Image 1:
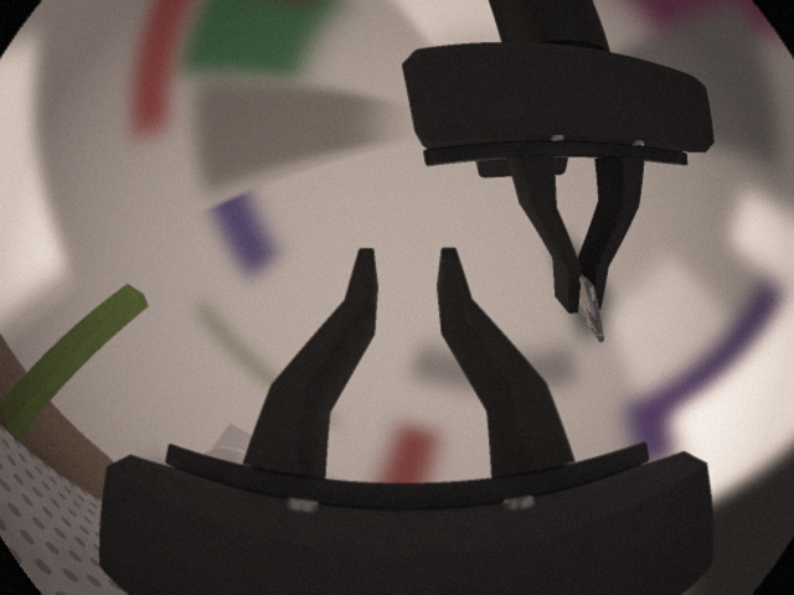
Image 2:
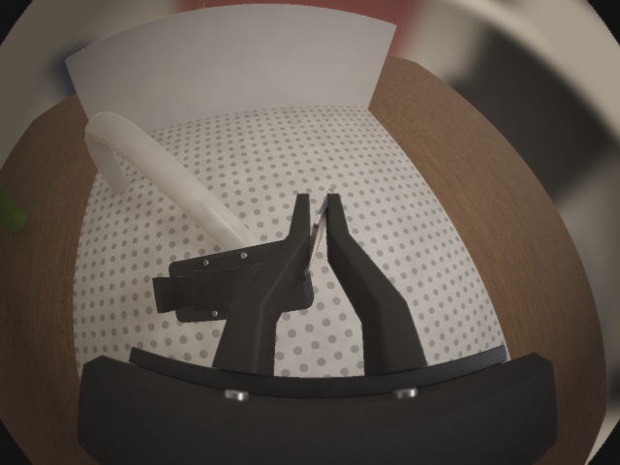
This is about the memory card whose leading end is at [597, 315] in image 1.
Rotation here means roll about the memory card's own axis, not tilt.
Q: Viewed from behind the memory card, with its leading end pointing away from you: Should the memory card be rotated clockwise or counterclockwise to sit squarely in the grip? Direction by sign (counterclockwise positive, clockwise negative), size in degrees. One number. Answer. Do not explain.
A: 17
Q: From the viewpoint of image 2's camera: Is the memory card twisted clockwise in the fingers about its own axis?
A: yes
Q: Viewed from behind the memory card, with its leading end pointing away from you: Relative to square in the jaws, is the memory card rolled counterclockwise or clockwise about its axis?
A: clockwise
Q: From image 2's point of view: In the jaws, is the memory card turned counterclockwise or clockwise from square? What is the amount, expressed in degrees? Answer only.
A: clockwise, 17°
